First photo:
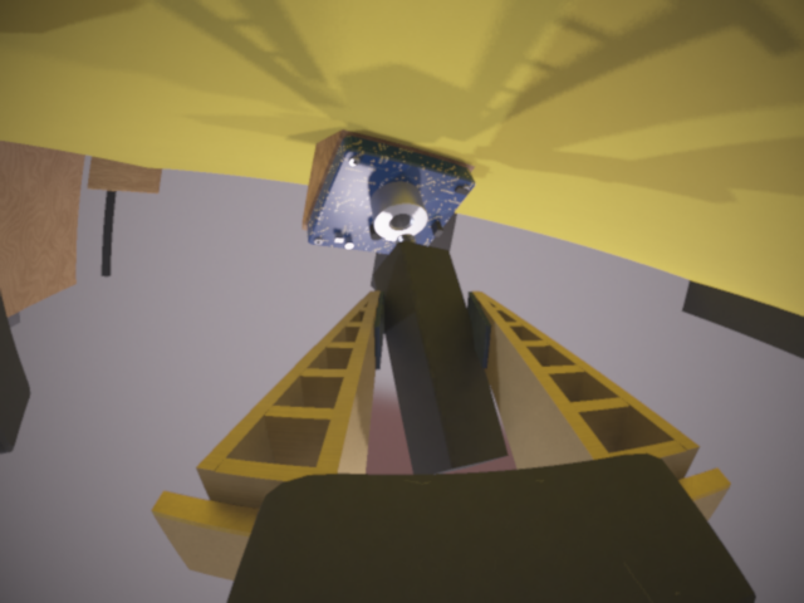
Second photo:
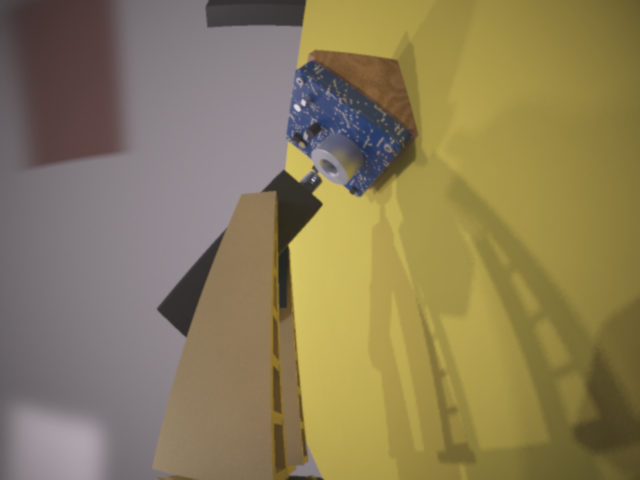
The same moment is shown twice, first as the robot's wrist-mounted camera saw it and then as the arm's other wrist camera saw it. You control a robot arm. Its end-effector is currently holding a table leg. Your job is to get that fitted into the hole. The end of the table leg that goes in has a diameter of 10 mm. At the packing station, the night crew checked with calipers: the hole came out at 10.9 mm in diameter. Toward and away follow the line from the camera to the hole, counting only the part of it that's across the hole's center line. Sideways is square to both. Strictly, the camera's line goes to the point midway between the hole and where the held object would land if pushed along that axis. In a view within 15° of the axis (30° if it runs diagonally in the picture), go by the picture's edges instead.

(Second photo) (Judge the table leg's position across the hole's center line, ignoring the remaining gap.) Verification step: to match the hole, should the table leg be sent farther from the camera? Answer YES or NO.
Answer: NO

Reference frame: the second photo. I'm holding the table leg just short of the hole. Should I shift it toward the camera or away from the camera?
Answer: I should shift it toward the camera.

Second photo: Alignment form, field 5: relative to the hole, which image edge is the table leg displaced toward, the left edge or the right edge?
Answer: Left edge

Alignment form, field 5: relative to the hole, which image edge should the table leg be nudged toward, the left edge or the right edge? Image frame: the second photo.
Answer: Right edge
